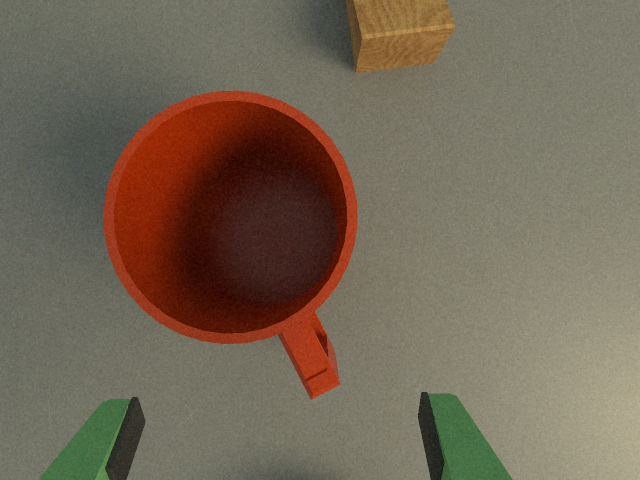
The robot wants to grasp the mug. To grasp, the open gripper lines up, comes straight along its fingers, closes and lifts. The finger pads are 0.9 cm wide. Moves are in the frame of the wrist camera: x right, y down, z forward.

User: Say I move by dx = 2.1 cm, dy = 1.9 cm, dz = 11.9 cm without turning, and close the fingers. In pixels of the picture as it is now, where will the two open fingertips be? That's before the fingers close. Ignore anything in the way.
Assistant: [274, 365] and [414, 362]

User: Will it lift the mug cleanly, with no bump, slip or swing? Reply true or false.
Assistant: false
